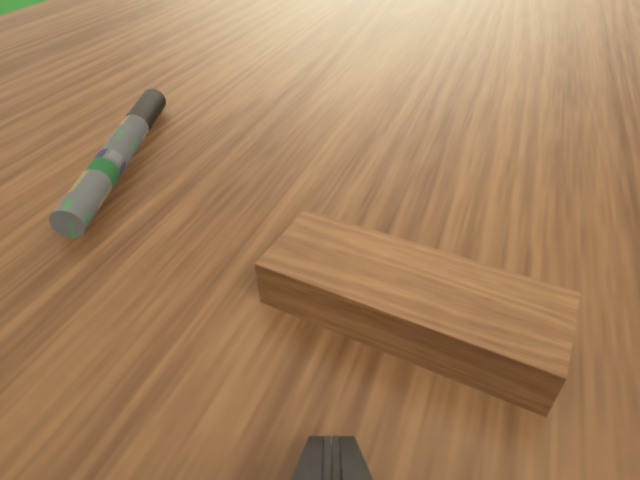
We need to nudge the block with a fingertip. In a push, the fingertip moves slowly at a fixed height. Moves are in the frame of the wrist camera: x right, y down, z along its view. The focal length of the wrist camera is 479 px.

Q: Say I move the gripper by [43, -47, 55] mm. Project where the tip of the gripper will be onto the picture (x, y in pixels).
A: [436, 280]

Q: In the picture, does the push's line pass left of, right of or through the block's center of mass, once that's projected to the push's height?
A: Right of it

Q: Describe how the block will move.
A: It slides, and turns counterclockwise by about 35° (seen from above).
